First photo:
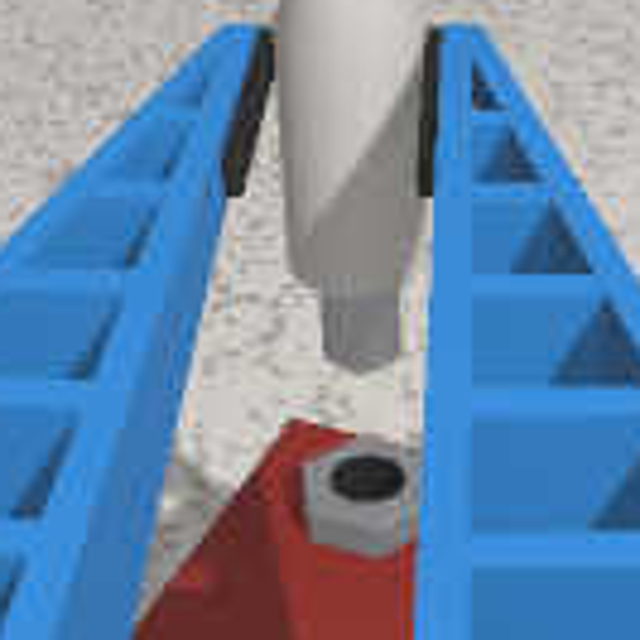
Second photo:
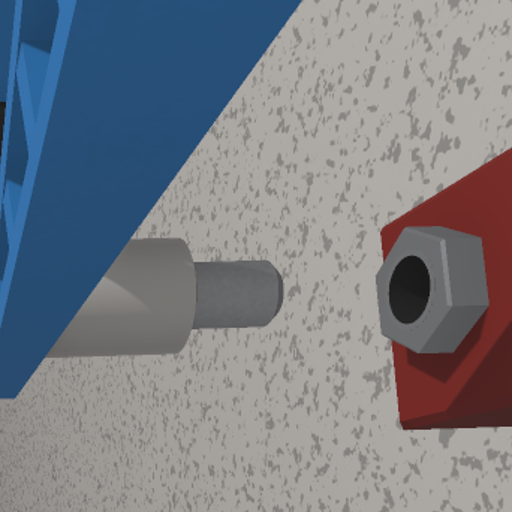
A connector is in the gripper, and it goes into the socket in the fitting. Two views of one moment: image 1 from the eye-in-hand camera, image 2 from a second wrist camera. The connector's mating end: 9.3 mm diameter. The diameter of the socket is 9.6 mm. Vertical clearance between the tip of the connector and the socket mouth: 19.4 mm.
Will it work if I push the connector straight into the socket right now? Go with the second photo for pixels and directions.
Yes. It's lined up and straight, so push it straight in.
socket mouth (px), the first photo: [367, 478]
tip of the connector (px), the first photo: [362, 356]
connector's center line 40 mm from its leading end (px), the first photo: [349, 52]
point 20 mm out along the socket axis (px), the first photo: [361, 352]
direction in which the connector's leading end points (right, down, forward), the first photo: [0.00, 0.91, 0.42]
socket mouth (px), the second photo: [408, 289]
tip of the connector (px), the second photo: [272, 293]
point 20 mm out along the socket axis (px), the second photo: [268, 294]
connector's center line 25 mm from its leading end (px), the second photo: [96, 298]
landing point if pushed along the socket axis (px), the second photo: [408, 289]
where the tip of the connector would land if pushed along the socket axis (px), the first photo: [368, 478]
